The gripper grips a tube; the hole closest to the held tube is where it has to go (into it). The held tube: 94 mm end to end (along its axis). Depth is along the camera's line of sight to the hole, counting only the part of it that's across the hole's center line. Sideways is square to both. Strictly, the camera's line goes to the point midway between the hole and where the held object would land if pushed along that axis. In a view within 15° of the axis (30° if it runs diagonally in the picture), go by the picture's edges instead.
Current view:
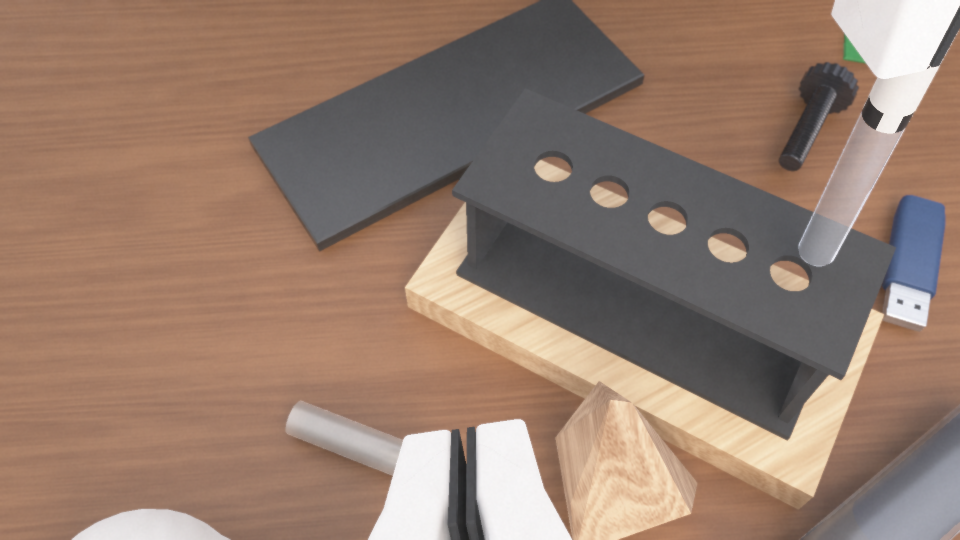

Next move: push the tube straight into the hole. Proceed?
No. Swing the tube's tail end 3.2° right and 2.3° closer to the camera, pivoting on its tip. Move the tube 2.4 mm left and 3.4 mm closer to the camera. Then guide it straight in.
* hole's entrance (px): [791, 273]
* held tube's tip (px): [815, 252]
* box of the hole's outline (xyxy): [770, 255, 812, 291]
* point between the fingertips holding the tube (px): [934, 27]
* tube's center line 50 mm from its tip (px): [890, 105]
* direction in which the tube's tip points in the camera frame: [0.02, 0.56, 0.83]
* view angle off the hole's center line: 35.2°
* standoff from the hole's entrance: 7.3 mm
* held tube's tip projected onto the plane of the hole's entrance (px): [806, 268]
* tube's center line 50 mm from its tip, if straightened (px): [900, 117]
